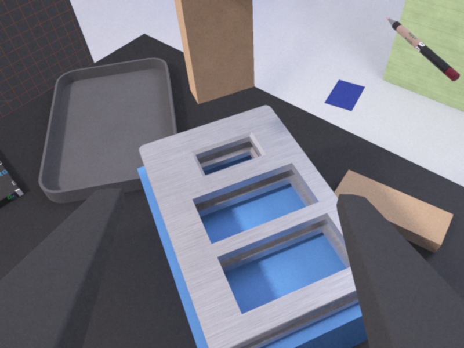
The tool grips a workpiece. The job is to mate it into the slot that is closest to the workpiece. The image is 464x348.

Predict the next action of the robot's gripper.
It's lined up and straight, so push it straight in.
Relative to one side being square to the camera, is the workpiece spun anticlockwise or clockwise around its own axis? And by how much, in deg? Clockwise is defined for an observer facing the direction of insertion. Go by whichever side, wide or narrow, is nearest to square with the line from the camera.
anticlockwise, 18 degrees
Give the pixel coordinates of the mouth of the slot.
[228, 153]
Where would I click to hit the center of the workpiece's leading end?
[222, 88]
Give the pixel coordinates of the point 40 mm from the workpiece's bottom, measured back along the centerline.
[215, 19]
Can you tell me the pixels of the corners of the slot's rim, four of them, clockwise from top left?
[194, 152], [249, 134], [261, 153], [205, 173]
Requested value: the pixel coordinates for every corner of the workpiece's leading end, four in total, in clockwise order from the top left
[190, 90], [245, 73], [254, 86], [198, 104]
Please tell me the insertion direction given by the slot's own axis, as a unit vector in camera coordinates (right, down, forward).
[0.06, 0.63, 0.77]
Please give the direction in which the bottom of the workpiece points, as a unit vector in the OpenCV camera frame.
[0.06, 0.63, 0.77]
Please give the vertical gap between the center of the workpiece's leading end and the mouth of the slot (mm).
50.9 mm
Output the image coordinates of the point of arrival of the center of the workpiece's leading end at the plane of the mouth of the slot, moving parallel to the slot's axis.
[228, 151]
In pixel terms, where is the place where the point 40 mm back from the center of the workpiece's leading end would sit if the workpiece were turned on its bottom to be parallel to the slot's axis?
[215, 19]
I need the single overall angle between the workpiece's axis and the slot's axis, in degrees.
0 degrees
